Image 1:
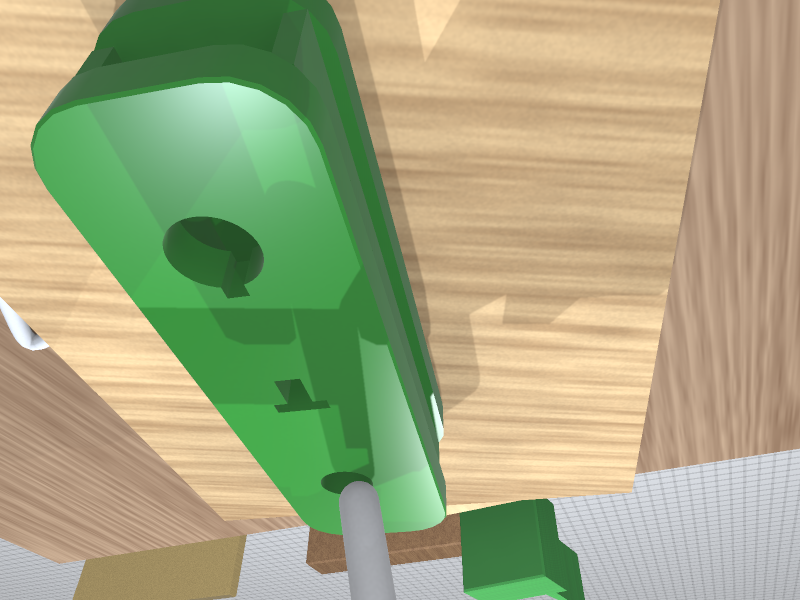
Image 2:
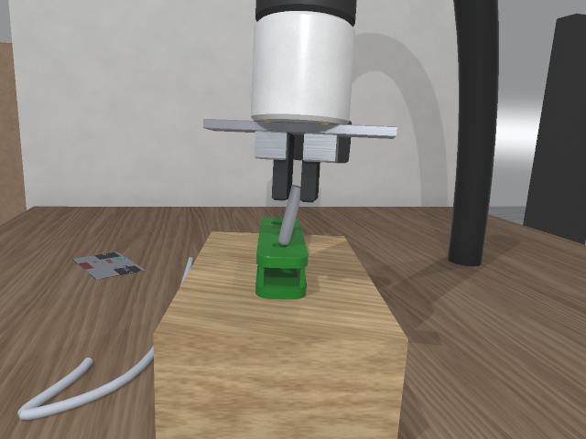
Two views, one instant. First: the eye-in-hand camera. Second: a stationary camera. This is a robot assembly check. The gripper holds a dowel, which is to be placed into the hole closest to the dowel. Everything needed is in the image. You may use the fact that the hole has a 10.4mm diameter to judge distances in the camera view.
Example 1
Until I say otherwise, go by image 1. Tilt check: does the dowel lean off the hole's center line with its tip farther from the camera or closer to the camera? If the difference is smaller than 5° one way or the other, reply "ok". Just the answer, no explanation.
ok
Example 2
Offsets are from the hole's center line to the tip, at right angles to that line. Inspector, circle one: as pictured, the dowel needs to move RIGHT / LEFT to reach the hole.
Left
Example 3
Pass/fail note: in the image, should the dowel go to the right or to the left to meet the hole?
To the left
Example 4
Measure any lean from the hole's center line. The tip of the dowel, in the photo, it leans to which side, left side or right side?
left
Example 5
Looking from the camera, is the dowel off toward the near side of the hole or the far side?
Near side
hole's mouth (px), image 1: (346, 483)
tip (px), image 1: (356, 483)
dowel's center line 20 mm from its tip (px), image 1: (372, 588)
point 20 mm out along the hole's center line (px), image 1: (339, 590)
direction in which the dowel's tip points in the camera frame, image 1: [-0.18, -0.73, 0.66]
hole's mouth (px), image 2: (279, 245)
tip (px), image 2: (282, 244)
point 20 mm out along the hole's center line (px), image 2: (281, 215)
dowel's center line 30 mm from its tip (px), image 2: (293, 201)
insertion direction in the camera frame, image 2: [-0.05, 0.98, 0.21]
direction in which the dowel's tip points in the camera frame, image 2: [-0.24, 0.94, 0.23]
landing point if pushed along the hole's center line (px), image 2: (282, 245)
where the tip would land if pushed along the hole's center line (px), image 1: (356, 482)
